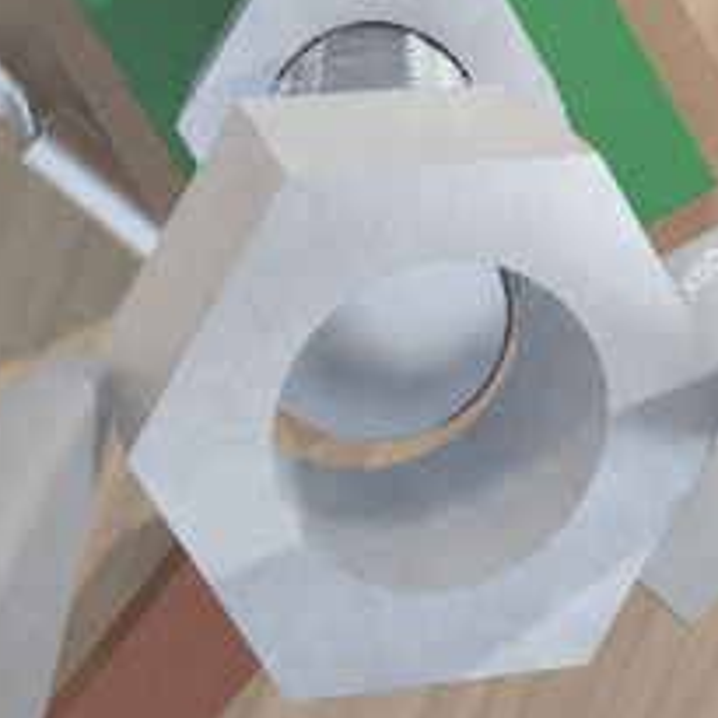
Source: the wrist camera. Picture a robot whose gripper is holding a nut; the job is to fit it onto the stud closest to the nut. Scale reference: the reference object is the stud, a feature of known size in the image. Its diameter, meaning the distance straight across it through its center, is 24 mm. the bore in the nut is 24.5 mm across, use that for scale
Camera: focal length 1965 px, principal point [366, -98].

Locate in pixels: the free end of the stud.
[376, 315]
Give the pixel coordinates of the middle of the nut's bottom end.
[375, 323]
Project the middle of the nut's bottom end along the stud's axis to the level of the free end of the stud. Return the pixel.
[375, 295]
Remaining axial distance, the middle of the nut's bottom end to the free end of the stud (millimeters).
6 mm
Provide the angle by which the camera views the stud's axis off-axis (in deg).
21°
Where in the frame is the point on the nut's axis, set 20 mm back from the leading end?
[441, 426]
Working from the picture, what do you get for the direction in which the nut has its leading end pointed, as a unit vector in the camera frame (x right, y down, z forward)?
[-0.23, -0.16, 0.96]
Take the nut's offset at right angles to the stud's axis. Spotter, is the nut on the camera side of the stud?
Yes
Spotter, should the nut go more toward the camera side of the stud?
No
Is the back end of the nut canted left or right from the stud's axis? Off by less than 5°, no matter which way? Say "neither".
right
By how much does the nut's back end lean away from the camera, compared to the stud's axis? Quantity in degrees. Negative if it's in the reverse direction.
0
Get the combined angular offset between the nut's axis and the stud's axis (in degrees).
13°
